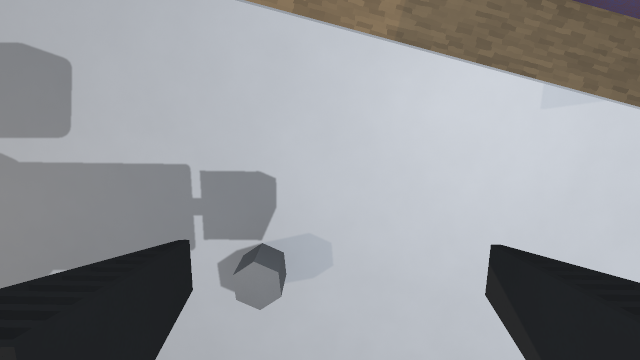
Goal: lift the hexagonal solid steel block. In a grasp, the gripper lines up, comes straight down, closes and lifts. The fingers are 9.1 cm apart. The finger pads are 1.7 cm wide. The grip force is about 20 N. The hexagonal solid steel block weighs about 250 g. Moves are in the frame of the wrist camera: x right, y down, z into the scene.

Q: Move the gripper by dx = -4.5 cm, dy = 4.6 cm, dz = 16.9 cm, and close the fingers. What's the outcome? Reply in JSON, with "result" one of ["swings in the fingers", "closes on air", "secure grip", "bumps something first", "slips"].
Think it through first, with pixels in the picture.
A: Open fingertips: (209, 273) and (327, 275)
Their height above the table: 1.2 cm
Way in: clear.
The fingers overlap it by 2.2 cm from their tips.
Width at the pads: 3.3 cm
Once gripped, the pads press on it head-on.
Weight: about 250 g
Center of mass: (261, 275), 0.2 cm horizontally from the middle of where it's gripped
The pads can hold that.
Answer: {"result": "secure grip"}
